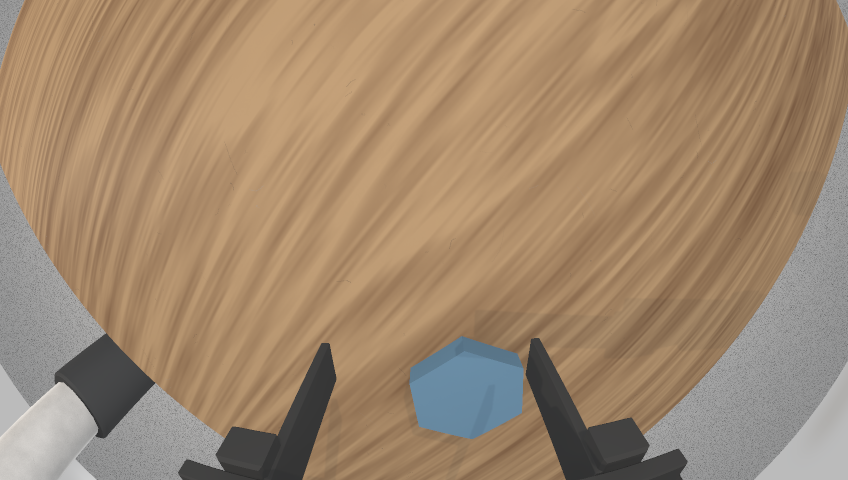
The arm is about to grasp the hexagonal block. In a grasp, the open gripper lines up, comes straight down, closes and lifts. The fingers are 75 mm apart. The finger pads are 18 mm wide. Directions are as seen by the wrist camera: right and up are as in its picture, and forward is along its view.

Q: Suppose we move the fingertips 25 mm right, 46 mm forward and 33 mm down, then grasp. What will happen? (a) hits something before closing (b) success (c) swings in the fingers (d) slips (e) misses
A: b

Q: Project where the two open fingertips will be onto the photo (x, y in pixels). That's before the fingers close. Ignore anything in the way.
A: (406, 390) and (542, 382)

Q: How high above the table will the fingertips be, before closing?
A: 5 mm

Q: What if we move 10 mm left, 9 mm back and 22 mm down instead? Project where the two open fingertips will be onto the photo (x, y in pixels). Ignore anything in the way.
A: (308, 417) and (505, 418)

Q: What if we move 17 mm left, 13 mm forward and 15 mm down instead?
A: (306, 380) and (478, 381)
